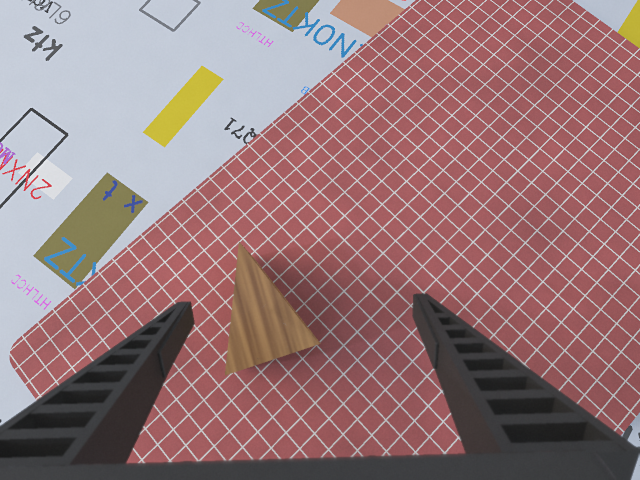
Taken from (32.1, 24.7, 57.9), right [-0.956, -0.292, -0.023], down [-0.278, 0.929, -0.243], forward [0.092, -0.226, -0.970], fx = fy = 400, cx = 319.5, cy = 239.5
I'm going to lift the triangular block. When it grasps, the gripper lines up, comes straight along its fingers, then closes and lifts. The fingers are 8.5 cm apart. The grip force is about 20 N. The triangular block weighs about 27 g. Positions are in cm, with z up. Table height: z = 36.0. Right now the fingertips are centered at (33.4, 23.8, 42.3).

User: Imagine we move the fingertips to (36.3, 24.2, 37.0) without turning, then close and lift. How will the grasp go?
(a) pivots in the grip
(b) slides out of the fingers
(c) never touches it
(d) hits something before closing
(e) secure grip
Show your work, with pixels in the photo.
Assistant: Open fingertips: (172, 310) and (335, 304)
Their height above the table: 1.0 cm
Way in: clear.
The fingers overlap it by 3.5 cm from their tips.
Width at the pads: 4.1 cm
Once gripped, the pads press on it head-on.
Weight: about 27 g
Center of mass: (266, 320)
The pads can hold that.
Answer: e

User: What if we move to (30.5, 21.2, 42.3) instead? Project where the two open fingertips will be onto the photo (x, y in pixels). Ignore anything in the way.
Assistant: (286, 269) and (502, 261)

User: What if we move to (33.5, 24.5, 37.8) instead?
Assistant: (216, 329) and (388, 324)
